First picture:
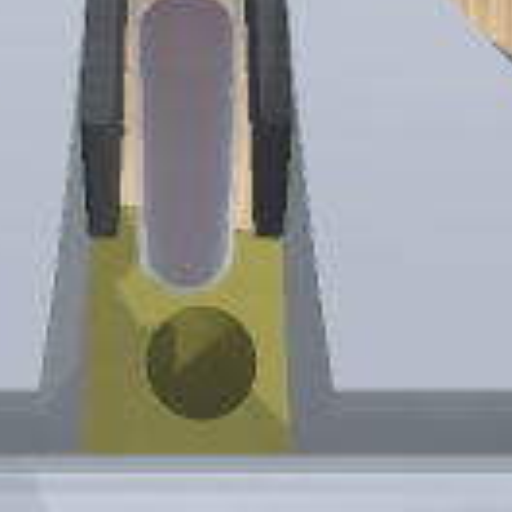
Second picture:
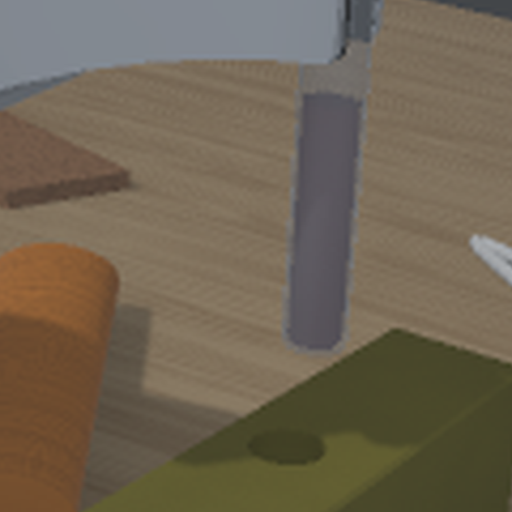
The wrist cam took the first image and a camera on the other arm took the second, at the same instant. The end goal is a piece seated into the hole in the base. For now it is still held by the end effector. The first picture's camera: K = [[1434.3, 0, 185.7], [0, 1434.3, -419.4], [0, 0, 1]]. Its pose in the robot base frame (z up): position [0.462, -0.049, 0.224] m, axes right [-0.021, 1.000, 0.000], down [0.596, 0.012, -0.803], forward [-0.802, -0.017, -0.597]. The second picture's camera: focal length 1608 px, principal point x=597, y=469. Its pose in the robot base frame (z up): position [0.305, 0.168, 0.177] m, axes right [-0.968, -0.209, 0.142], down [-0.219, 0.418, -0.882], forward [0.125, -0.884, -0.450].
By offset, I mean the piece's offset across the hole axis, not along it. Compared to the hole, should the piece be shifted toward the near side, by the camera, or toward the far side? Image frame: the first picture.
Toward the near side, 2.5 mm.
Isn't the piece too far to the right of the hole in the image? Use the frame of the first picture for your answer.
No
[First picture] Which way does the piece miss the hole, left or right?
left
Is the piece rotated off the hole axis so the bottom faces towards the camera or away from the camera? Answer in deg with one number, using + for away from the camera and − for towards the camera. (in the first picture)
-0.4
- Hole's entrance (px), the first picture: x=201, y=361
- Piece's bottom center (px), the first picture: x=186, y=256
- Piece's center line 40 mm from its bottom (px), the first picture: x=186, y=18
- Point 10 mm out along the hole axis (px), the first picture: x=202, y=316
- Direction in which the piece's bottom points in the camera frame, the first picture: [0.00, 0.81, 0.59]
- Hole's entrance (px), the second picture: x=287, y=447
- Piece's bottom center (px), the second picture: x=313, y=344
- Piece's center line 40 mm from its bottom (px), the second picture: x=333, y=89
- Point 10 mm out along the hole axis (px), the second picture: x=291, y=390
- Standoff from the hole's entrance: 1.77 cm
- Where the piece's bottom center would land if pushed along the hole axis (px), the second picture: x=306, y=446
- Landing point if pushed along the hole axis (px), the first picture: x=186, y=337
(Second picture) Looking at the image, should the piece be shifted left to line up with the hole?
Yes
